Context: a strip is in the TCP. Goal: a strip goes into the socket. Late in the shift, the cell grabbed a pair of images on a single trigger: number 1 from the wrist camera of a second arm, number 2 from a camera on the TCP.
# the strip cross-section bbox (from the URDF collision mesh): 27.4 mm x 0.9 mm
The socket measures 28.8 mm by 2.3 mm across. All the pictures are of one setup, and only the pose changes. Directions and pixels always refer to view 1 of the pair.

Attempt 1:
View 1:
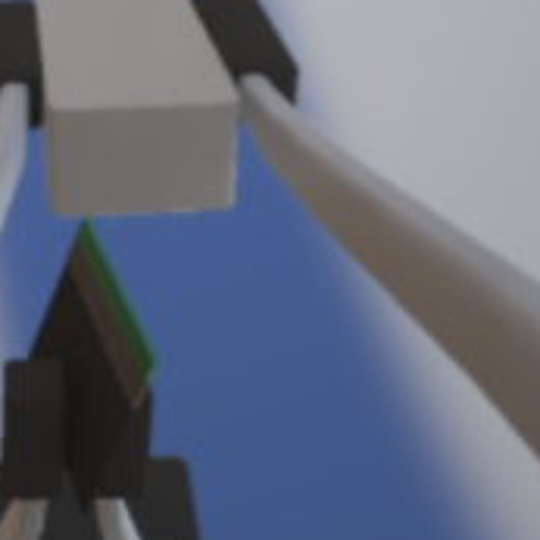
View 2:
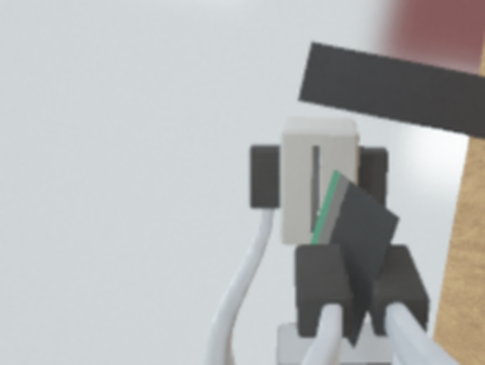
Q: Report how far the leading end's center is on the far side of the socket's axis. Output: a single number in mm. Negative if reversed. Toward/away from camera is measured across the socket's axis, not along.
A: 4.7

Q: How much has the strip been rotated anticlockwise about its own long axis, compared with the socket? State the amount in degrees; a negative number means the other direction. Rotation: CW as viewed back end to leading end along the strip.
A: -18

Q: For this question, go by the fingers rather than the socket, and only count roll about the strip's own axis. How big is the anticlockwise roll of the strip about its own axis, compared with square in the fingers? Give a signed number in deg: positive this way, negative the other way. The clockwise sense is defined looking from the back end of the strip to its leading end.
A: -18

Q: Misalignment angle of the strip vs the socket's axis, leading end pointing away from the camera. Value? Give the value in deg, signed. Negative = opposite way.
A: -2
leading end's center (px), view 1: [117, 282]

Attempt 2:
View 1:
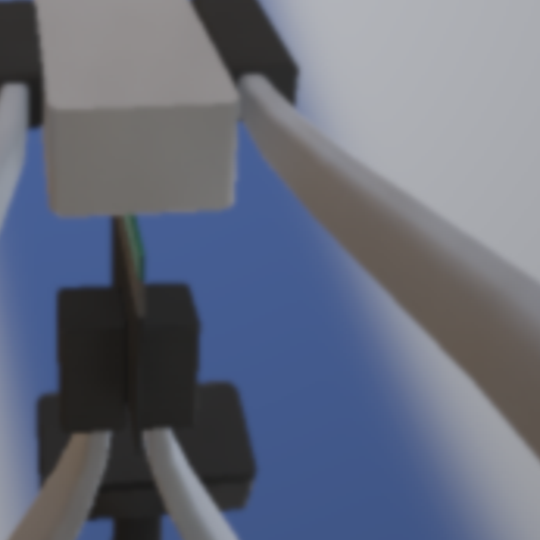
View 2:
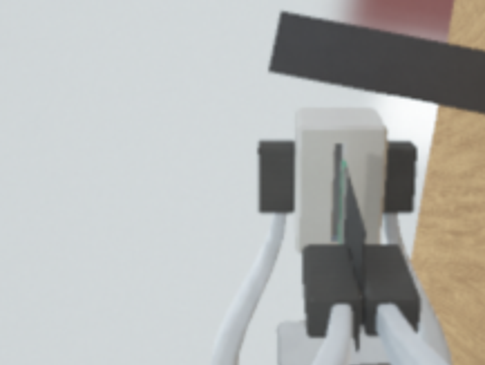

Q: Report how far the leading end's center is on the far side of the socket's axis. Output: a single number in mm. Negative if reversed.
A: 0.0

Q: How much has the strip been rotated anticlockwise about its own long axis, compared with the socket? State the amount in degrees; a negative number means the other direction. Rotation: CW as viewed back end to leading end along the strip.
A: 0

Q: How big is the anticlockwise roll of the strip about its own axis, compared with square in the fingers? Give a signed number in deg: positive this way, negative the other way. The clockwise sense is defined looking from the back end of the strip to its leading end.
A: 0

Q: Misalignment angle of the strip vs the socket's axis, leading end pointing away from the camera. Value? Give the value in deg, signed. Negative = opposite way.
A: 0
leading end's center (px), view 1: [126, 187]

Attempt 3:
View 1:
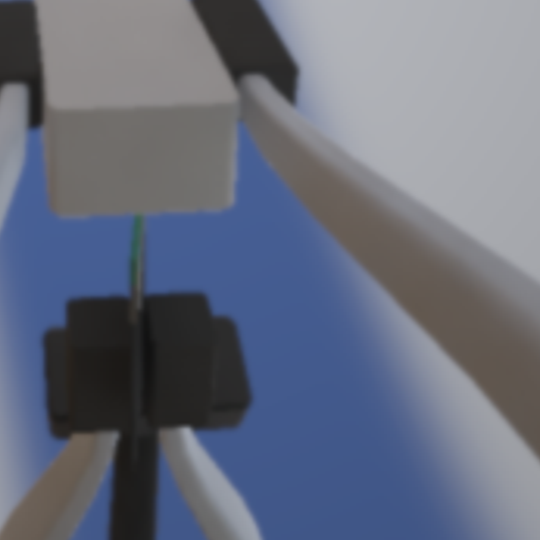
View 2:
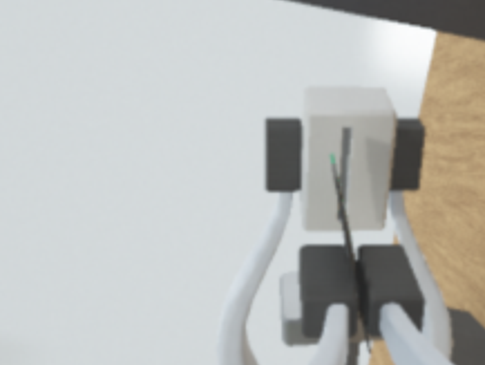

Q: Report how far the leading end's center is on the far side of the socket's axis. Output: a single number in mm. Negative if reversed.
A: 1.4

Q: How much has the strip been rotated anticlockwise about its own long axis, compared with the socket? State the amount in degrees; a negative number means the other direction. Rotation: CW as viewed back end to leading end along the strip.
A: 13

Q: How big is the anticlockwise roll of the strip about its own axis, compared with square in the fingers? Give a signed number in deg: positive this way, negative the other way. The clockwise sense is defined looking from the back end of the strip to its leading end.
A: 13

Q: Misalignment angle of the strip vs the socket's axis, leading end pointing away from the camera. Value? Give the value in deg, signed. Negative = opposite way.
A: 3
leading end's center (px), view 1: [139, 197]

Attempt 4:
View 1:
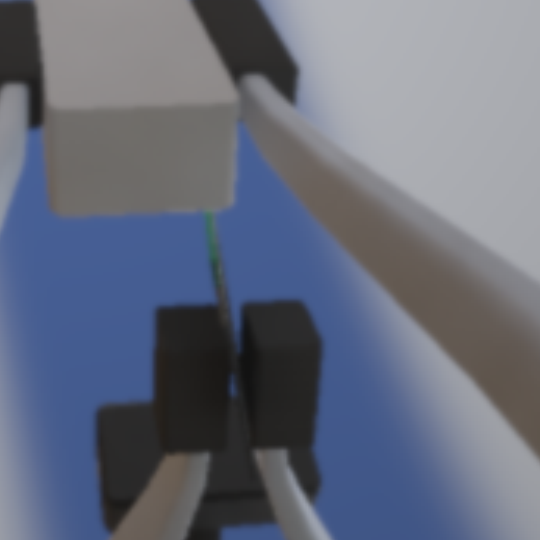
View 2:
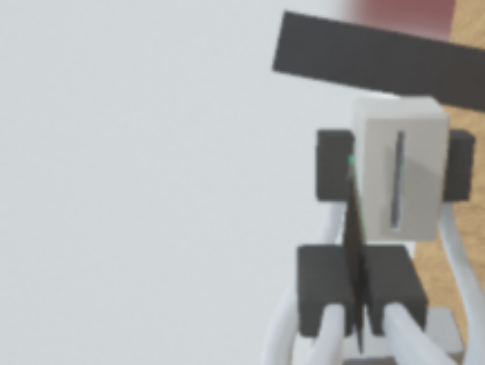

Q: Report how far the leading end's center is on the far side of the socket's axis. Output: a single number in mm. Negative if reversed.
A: 2.6

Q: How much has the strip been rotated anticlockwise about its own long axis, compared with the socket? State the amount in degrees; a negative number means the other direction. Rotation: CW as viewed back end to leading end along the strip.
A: 10

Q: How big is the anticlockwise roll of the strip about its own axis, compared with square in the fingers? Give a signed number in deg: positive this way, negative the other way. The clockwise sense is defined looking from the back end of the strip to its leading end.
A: 11

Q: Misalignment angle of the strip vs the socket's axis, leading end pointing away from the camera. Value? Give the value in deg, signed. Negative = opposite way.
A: 5
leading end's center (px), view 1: [206, 199]
